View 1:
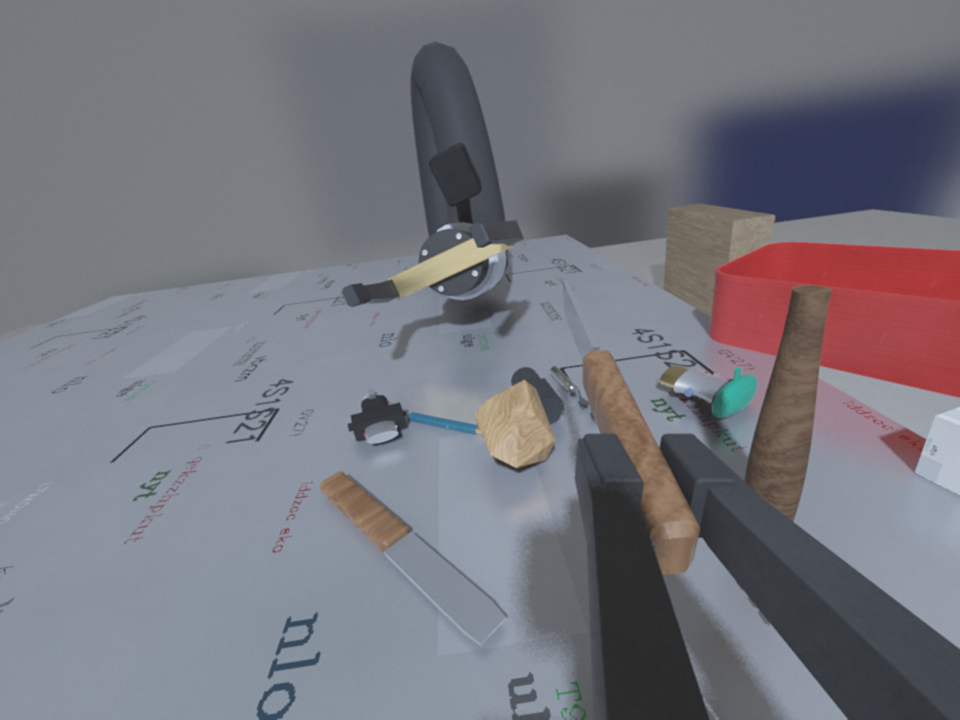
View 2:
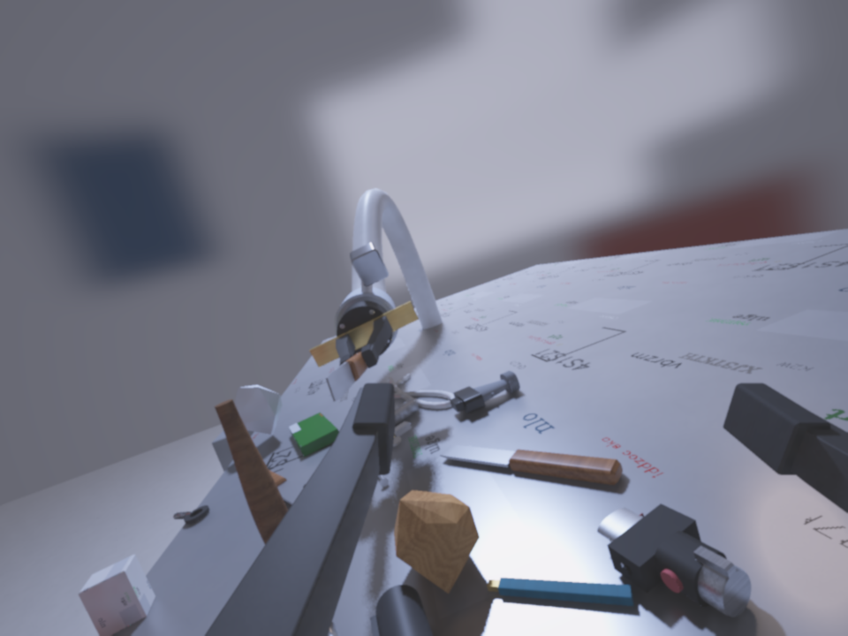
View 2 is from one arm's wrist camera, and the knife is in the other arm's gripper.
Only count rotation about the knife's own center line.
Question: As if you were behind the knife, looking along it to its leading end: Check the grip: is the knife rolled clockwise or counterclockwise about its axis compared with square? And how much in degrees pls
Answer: 6.8° counterclockwise

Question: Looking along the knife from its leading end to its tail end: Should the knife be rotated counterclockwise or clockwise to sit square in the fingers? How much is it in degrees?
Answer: 6.8° counterclockwise
